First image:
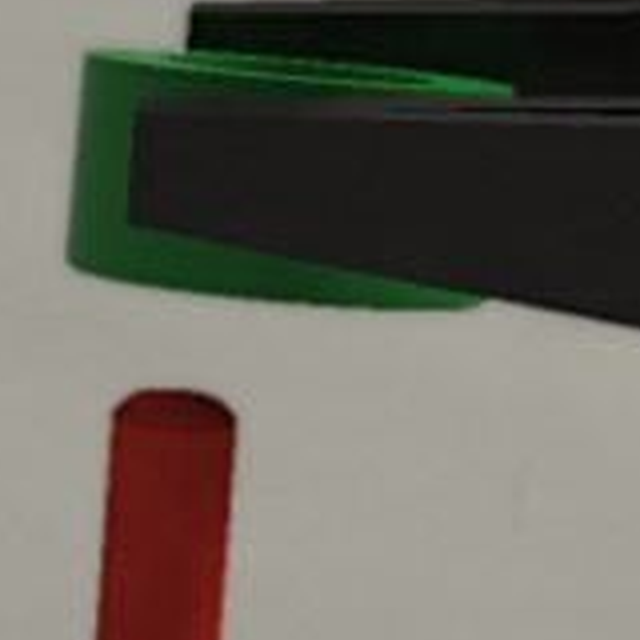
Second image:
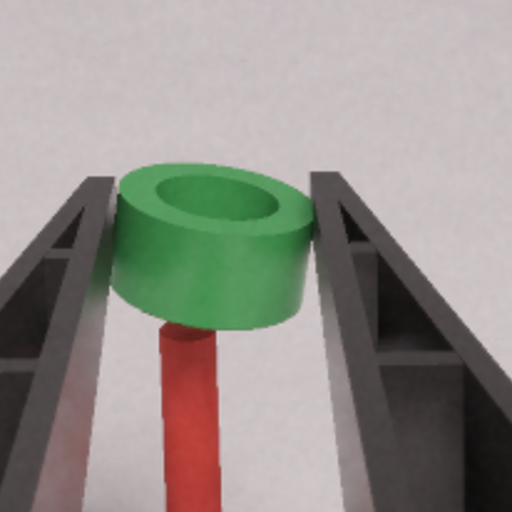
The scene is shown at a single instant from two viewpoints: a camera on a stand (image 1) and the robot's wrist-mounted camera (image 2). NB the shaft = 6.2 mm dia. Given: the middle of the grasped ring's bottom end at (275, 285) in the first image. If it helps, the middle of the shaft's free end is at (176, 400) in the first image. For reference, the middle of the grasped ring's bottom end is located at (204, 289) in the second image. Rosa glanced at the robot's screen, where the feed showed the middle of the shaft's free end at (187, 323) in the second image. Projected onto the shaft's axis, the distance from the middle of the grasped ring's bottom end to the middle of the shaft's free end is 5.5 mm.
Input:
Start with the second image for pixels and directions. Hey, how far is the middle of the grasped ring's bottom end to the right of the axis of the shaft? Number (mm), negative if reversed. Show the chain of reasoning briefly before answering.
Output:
Leading end at (204, 289), shaft at (187, 323)
Gap along the axis ≈ 5.5 mm
Pushed straight on, it lands at (206, 339)
Its miss has a component of 18.3 px to the right
Scale that way ≈ 9.46 px/mm
Offset = 18.3 / 9.46 = 1.9 mm
=> 1.9
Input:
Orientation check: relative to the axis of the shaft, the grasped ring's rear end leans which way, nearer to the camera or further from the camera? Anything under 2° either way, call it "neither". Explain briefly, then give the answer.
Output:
If it were straight, the grasped ring would be seen about 68° from end-on
It's seen about 67° from end-on
Its rear end leans 68 - 67 = 1° nearer to the camera, so its leading end points further from the camera
=> neither
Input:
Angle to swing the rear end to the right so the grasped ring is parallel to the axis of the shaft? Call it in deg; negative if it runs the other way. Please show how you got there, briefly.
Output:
Leading end at (204, 289)
10 mm back along its center line: (217, 199)
If it were straight, that would be at (201, 198)
The difference has a component of 15.4 px to the right
At about 9.75 px/mm, that's 15.4 / 9.75 = 1.6 mm
Its rear end leans asin(1.6 / 10) = 9° that way, so its leading end points to the left
=> -9
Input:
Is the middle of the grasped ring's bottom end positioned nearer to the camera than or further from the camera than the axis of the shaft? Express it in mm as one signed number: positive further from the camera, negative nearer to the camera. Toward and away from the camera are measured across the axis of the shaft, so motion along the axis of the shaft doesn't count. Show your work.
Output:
The second image: leading end at (204, 289), shaft at (187, 323)
The first image: leading end at (275, 285), shaft at (176, 400)
Let g be the gap along the axis, d the offset away from the second image's camera, and s the offset to the right in the second image
s ≈ 1.9 mm
In the second image it looks 3.4 mm out along the axis: 0.92 g + 0.4 d = 3.4
In the first image it looks 4.3 mm across the axis (right is positive): -1.0 d + 0.06 s = 4.3
Solving: g = 5.5 mm, d = -4.2 mm
=> -4.2
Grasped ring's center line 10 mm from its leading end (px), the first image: (297, 74)
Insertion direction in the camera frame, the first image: [-0.05, 0.93, 0.35]
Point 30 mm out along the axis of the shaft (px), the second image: (177, 51)
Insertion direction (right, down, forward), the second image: [0.04, 0.98, 0.22]
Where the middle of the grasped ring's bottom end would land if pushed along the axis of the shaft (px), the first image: (266, 397)
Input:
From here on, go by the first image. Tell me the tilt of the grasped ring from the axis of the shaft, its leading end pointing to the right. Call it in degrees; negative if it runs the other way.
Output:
-1
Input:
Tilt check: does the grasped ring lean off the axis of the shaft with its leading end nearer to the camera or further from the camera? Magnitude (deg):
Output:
Nearer, 9°
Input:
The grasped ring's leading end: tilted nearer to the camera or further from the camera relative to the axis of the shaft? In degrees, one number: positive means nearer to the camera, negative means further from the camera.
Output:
9
